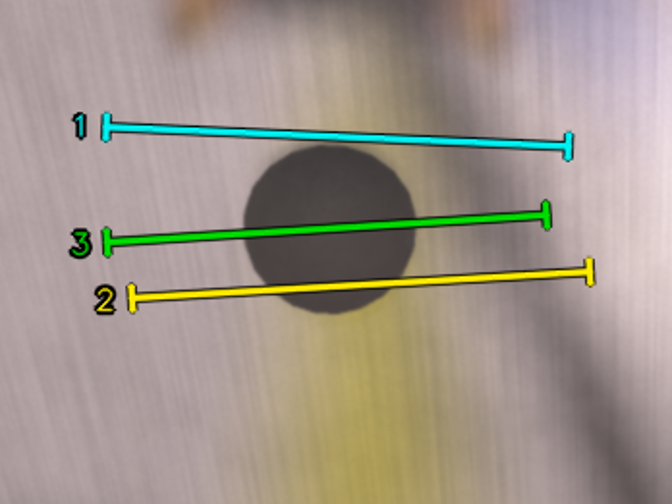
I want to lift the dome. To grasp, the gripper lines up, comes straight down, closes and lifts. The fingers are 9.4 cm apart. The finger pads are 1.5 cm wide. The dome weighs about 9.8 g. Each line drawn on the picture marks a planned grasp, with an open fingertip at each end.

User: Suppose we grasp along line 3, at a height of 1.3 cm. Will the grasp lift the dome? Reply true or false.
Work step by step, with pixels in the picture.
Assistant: Open fingertips: (107, 242) and (546, 215)
Way in: clear.
The fingers overlap it by 0.7 cm from their tips.
They meet a corner or a slope.
That's too steep for friction to hold.
Answer: false
